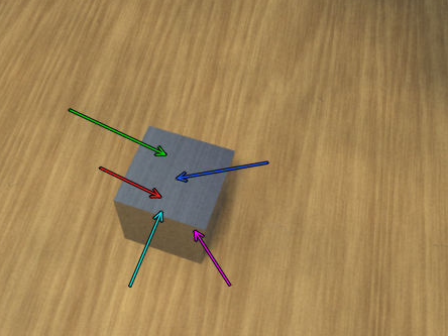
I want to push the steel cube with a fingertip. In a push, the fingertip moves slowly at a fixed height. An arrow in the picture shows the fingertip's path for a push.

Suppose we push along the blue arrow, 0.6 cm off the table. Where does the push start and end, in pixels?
From (267, 162) to (177, 178)

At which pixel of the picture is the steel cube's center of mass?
(176, 197)

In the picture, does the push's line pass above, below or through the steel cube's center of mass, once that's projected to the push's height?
Above it

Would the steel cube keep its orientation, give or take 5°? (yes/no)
no
